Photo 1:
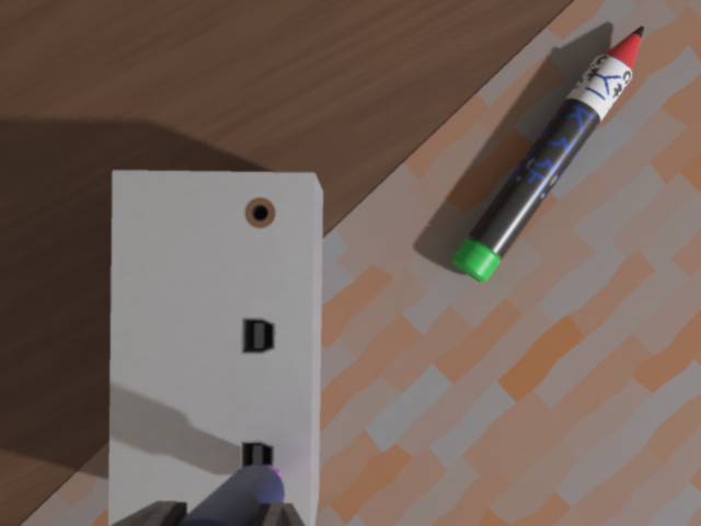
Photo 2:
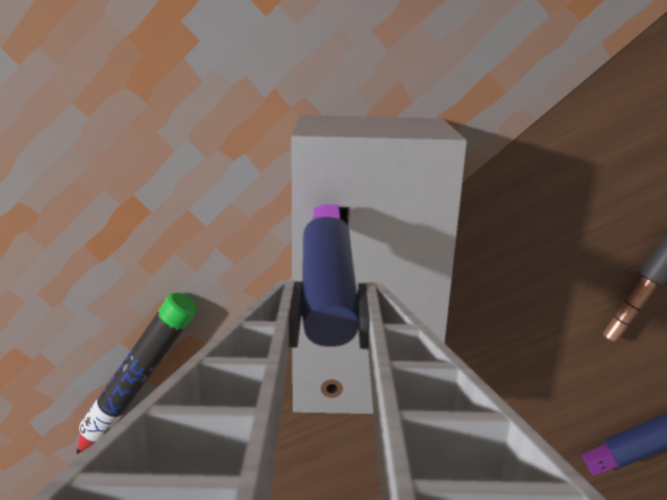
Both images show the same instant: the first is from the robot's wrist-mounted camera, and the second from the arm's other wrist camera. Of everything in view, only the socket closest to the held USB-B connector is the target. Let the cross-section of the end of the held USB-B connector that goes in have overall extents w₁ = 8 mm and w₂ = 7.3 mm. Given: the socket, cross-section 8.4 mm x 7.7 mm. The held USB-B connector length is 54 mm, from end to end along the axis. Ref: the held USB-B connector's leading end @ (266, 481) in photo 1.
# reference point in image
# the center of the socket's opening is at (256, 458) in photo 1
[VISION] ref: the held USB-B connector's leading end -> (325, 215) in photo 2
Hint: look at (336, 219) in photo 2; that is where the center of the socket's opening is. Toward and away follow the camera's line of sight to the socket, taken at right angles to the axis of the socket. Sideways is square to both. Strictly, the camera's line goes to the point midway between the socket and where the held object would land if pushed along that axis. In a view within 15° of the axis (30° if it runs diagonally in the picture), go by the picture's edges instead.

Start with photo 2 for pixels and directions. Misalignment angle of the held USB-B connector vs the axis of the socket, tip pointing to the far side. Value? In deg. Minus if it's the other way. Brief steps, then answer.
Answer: If it were straight, the held USB-B connector would be seen about 18° from end-on
It's seen about 27° from end-on
Its rear end leans 27 - 18 = 9° to the far side, so its tip points to the near side
Final answer: -9
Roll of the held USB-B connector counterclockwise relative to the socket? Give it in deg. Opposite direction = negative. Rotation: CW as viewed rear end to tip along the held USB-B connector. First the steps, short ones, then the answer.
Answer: Across its tip, its midline runs from (313, 215) to (337, 216)
Matched to the socket, that would run from (313, 215) to (337, 216)
So it's rolled about 0°
Final answer: 0
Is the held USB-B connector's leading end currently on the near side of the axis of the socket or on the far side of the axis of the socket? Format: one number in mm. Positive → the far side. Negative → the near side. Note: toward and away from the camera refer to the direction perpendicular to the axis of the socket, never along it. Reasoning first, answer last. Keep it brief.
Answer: Photo 2: tip at (325, 215), socket at (336, 219)
Photo 1: tip at (266, 481), socket at (256, 458)
Let g be the gap along the axis, d the offset away from photo 2's camera, and s the offset to the right in photo 2
s ≈ -3.3 mm
In photo 2 it looks -1.2 mm out along the axis: 0.32 g + 0.95 d + 0.03 s = -1.2
In photo 1 it looks 3.8 mm out along the axis: 0.35 g - 0.85 d + 0.39 s = 3.8
Solving: g = 6.4 mm, d = -3.3 mm
Final answer: -3.3
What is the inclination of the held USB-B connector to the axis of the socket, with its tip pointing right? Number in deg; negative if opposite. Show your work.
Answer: Tip at (325, 215)
50 mm back along its center line: (330, 316)
If it were straight, that would be at (321, 287)
The difference has a component of 9.8 px right
At about 4.5 px/mm, that's 9.8 / 4.5 = 2.2 mm
Its rear end leans asin(2.2 / 50) = 3° that way, so its tip points left
Final answer: -3
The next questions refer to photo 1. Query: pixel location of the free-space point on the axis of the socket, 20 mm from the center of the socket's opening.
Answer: (242, 488)
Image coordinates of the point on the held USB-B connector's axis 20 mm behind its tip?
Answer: (248, 502)
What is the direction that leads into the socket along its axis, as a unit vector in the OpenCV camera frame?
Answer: [0.00, -0.01, 1.00]
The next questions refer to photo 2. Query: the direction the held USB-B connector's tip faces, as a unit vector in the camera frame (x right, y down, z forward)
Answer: [-0.04, -0.50, 0.86]
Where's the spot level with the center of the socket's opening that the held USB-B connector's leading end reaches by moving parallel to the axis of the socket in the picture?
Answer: (325, 209)
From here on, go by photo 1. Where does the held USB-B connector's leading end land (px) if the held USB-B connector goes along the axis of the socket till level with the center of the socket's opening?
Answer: (269, 472)
